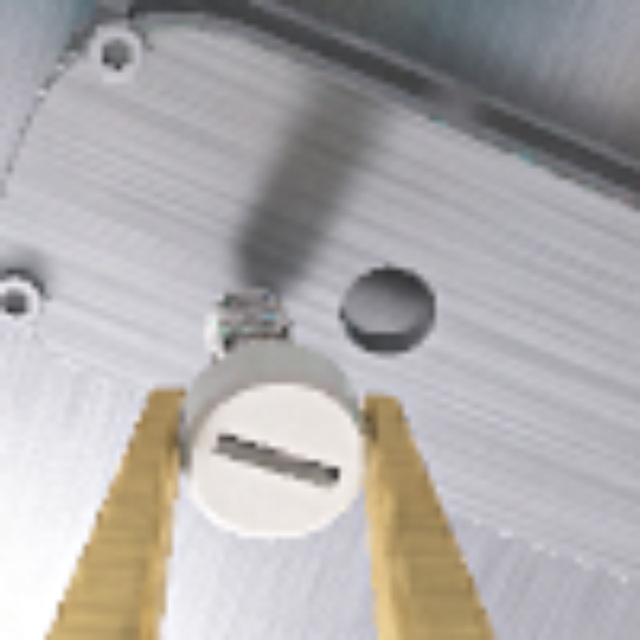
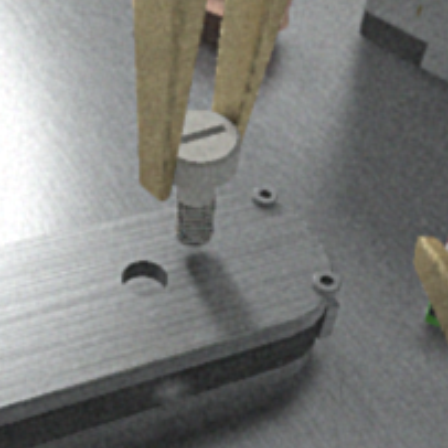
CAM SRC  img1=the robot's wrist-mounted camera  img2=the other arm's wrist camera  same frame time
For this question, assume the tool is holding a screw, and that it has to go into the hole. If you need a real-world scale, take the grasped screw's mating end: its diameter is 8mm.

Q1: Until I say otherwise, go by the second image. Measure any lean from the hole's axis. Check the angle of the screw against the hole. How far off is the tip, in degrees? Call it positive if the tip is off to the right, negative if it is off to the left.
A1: +3°
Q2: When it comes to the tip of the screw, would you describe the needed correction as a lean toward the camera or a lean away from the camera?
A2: Toward
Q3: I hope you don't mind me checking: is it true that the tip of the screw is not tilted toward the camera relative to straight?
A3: Yes
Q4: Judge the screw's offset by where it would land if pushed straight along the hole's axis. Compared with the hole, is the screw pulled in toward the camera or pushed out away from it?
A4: Pushed out
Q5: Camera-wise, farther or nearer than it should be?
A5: Farther
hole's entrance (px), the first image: [388, 311]
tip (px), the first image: [247, 324]
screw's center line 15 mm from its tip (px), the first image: [262, 392]
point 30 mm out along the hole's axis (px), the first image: [410, 463]
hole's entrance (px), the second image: [144, 278]
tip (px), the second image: [193, 233]
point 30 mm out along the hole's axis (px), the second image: [154, 162]
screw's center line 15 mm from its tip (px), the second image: [196, 183]
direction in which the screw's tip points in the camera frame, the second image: [-0.03, 0.69, 0.72]
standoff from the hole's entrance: 4 mm
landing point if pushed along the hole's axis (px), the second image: [191, 245]
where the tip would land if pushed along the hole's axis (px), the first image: [247, 309]
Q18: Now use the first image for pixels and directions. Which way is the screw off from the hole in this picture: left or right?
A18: left
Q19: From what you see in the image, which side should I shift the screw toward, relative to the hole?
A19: The right
